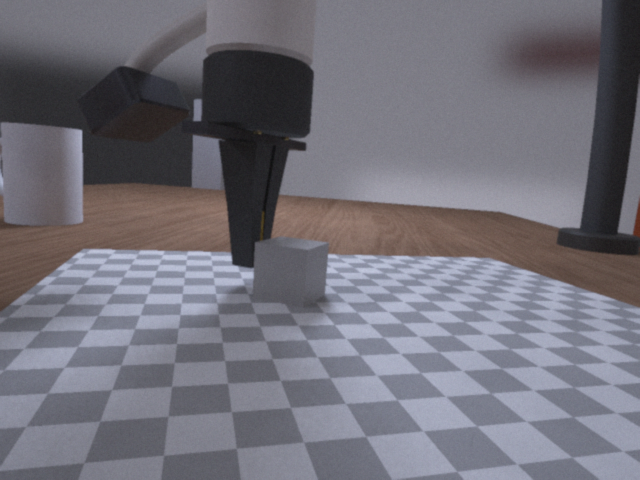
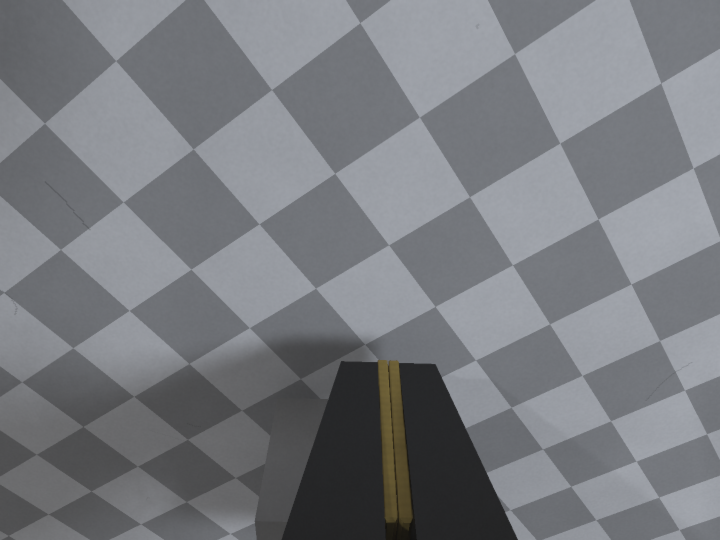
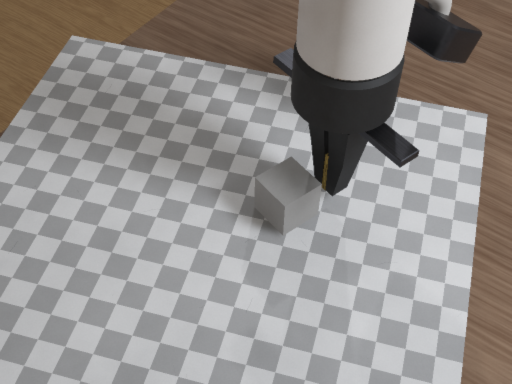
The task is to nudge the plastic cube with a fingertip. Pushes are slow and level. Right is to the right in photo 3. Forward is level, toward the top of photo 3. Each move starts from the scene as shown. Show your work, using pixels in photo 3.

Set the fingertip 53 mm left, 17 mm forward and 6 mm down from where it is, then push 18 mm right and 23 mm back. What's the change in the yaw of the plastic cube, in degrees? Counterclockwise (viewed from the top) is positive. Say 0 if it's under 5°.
Center of mass: (287, 195)
Path: (252, 171) to (278, 196)
The line of the push goes through the center of mass.
That leaves almost no lever to turn it.
Answer: 0

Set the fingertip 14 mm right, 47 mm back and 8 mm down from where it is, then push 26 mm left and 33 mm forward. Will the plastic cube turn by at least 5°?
Center of mass: (287, 195)
Path: (356, 247) to (314, 207)
Looking along the push, its line passes 14 mm right of the center of mass.
Pushing on the right turns it counterclockwise.
Answer: Yes

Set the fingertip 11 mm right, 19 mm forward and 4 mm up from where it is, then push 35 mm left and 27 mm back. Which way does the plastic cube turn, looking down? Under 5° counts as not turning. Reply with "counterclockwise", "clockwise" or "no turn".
Center of mass: (287, 195)
Path: (344, 160) to (295, 190)
The line of the push goes through the center of mass.
That leaves almost no lever to turn it.
Answer: no turn
